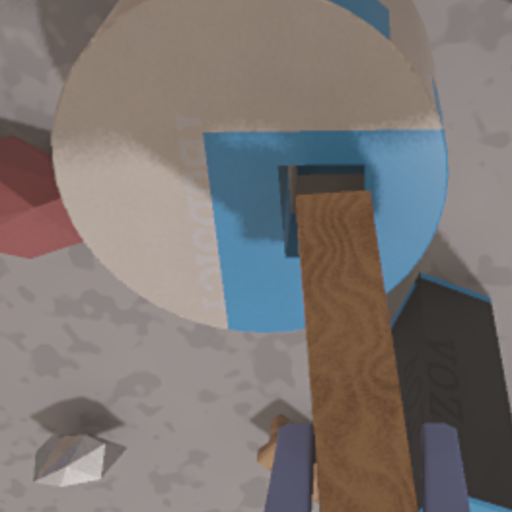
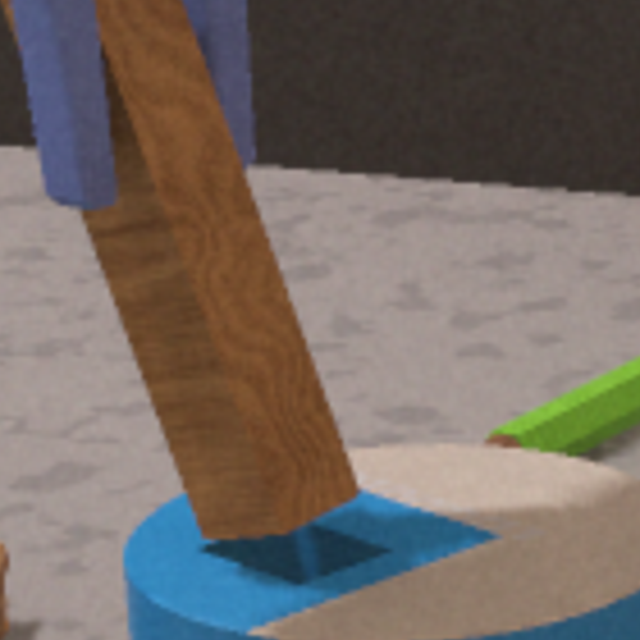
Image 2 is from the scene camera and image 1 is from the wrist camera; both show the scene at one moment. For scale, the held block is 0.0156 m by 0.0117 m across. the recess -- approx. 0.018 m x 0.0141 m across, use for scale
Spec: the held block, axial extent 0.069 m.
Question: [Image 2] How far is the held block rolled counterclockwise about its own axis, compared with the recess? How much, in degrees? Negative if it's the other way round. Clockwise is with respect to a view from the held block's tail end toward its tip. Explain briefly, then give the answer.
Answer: Across its tip, its midline runs from (248, 537) to (317, 503)
Matched to the recess, that would run from (249, 537) to (316, 503)
So it's rolled about 1° clockwise
=> -1

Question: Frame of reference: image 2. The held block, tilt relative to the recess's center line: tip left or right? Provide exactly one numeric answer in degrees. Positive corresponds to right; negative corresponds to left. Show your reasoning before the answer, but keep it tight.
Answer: Tip at (283, 520)
50 mm back along its center line: (128, 100)
If it were straight, that would be at (253, 89)
The difference has a component of 127.7 px left
At about 9.29 px/mm, that's 127.7 / 9.29 = 13.7 mm
Its tail end leans asin(13.7 / 50) = 16° that way, so its tip points right
=> 16

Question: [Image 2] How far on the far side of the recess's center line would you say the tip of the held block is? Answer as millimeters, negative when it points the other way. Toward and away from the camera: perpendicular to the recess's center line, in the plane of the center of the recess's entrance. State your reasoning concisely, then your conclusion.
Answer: Image 2: tip at (283, 520), recess at (294, 549)
Image 1: tip at (333, 222), recess at (323, 212)
Let g be the gap along the axis, d the offset away from image 2's camera, and s the offset to the right in image 2
s ≈ -1.0 mm
In image 2 it looks 3.4 mm out along the axis: 0.94 g + 0.35 d = 3.4
In image 1 it looks 1.7 mm across the axis (right is positive): -0.54 d - 0.84 s = 1.7
Solving: g = 4.2 mm, d = -1.6 mm
=> -1.6

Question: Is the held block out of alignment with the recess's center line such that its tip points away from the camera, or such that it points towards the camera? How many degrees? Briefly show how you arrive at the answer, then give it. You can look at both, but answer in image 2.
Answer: If it were straight, the held block would be seen about 70° from end-on
It's seen about 80° from end-on
Its tail end leans 80 - 70 = 10° away from the camera, so its tip points towards the camera
=> Towards, 10°

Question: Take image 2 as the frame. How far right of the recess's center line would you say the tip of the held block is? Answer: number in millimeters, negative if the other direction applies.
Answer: -1.0

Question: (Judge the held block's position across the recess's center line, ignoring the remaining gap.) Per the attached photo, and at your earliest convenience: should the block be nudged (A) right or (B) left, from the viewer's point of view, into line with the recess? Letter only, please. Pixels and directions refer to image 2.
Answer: A
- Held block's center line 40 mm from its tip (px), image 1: (357, 441)
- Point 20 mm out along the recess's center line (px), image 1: (317, 280)
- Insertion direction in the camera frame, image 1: [0.00, -0.57, 0.82]
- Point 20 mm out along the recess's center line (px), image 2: (283, 383)
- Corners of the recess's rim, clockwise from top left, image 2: (194, 548), (289, 515), (393, 550), (299, 585)
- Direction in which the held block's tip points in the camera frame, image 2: [0.30, 0.92, 0.25]
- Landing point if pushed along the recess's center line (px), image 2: (285, 555)
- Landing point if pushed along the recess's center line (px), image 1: (334, 209)

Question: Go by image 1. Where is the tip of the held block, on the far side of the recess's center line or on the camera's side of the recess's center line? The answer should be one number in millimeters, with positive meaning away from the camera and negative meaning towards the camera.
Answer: -0.8

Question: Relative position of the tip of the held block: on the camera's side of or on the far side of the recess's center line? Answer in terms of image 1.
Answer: Camera's side
